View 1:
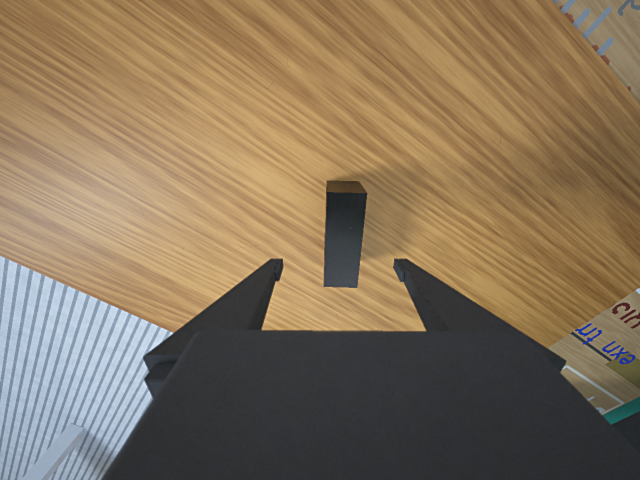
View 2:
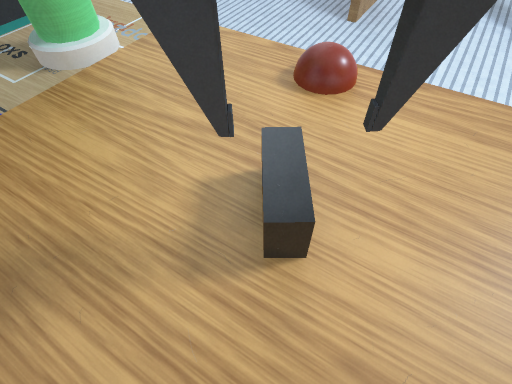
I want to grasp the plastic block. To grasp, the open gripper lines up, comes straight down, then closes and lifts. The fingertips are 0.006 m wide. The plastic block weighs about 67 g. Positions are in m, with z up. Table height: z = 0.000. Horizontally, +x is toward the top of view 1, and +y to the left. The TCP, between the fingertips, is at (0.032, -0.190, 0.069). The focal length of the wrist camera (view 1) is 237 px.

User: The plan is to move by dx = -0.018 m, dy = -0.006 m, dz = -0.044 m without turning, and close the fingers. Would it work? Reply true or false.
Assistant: true

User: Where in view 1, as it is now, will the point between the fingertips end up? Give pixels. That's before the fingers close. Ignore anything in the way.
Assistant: (342, 254)

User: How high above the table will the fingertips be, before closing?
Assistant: 0.024 m

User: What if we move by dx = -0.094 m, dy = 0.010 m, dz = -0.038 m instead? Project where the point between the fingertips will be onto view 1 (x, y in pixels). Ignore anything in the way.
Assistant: (321, 332)

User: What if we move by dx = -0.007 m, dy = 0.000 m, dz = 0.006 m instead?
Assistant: (338, 277)

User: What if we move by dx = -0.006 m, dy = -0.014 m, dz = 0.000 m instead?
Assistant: (361, 271)

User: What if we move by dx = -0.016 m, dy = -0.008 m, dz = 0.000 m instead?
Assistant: (350, 285)
